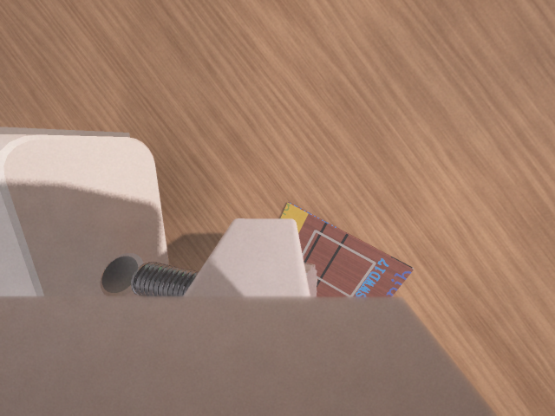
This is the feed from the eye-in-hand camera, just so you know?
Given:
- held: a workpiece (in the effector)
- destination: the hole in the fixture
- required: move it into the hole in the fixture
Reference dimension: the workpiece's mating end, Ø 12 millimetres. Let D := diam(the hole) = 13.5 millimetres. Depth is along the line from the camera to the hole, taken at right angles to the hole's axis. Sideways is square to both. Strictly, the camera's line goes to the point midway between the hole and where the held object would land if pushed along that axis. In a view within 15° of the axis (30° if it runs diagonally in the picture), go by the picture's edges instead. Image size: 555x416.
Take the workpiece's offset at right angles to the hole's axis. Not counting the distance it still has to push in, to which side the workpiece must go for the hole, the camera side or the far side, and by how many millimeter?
To the far side, 1 mm.
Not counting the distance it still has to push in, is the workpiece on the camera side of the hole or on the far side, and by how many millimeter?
On the camera side, 1 mm.
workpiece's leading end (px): [145, 278]
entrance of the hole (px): [124, 275]
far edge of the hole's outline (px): [138, 278]
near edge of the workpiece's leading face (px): [132, 274]
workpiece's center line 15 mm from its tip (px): [179, 286]
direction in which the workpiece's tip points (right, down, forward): [-0.94, -0.09, 0.32]
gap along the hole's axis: 11 mm
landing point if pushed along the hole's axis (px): [123, 271]
